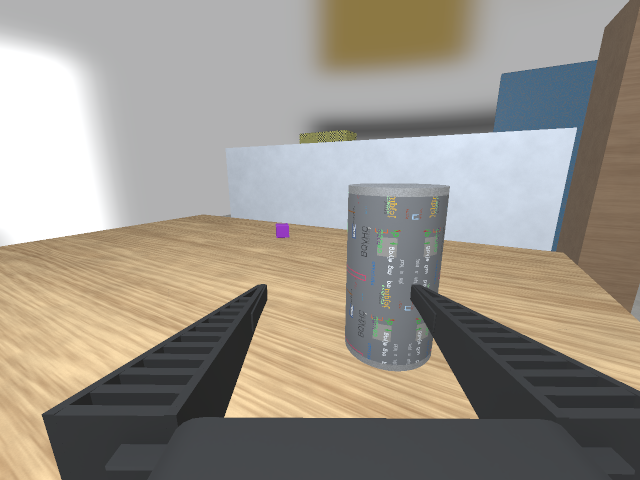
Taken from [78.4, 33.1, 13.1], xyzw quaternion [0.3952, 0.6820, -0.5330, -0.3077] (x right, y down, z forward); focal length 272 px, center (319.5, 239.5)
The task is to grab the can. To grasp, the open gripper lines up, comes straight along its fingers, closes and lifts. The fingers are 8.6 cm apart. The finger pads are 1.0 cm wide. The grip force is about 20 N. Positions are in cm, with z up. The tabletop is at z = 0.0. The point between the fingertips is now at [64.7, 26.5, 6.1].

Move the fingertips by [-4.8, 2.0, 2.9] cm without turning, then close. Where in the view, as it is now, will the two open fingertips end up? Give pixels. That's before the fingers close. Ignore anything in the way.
[333, 233] and [458, 233]

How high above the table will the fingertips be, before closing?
9.0 cm

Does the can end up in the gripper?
Yes.

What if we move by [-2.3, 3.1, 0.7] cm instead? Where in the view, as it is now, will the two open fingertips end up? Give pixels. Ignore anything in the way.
[330, 278] and [471, 278]

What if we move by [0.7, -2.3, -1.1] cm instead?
[233, 304] and [369, 304]

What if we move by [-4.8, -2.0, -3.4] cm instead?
[289, 303] and [395, 303]
